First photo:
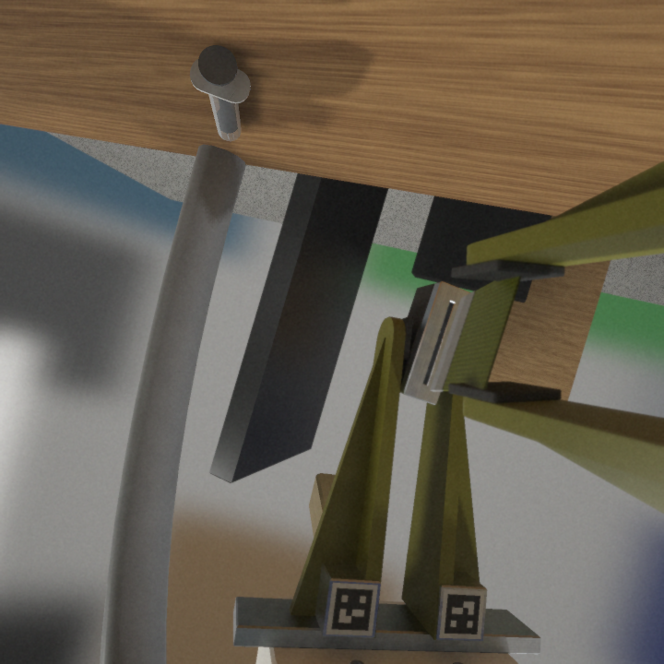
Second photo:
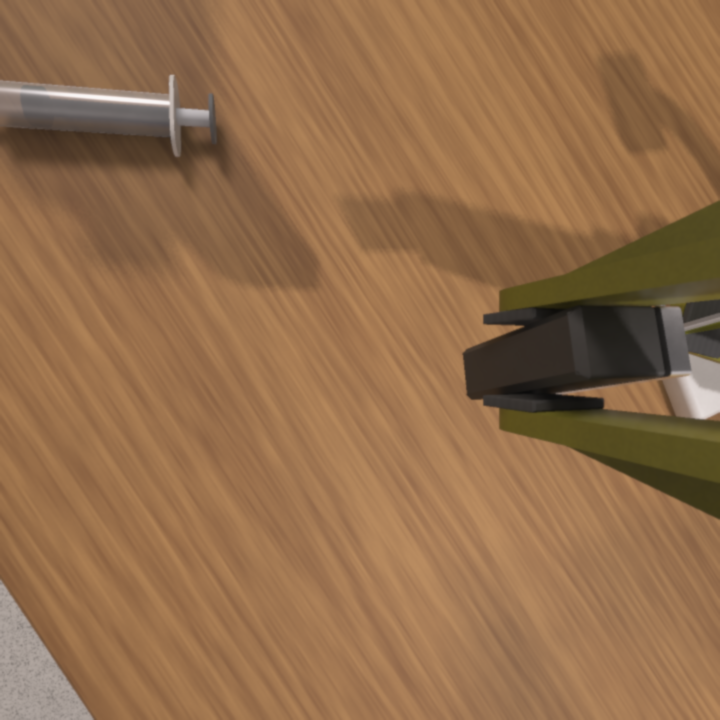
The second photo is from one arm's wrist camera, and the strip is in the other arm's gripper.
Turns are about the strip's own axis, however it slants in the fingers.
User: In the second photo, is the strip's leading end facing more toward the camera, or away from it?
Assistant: toward
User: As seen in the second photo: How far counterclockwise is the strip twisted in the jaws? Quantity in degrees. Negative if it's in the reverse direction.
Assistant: +21
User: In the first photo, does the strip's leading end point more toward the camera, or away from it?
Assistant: away
